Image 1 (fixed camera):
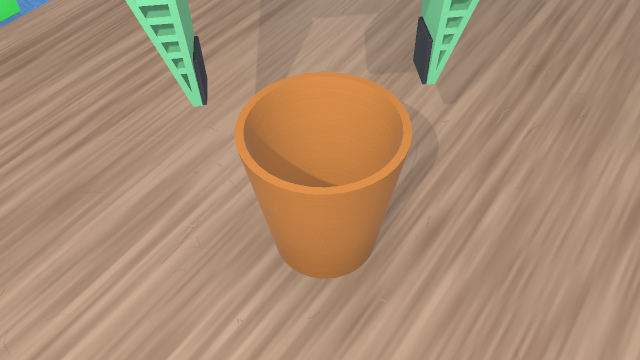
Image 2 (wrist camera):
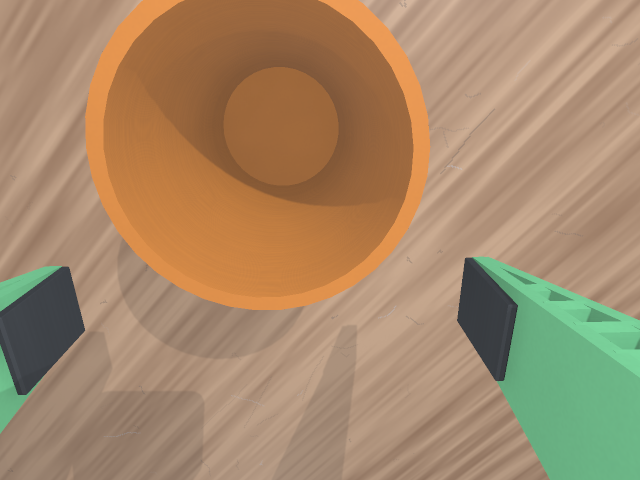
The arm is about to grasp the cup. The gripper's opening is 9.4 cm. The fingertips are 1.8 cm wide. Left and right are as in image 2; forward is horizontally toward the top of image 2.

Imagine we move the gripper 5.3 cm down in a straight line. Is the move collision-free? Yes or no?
Yes
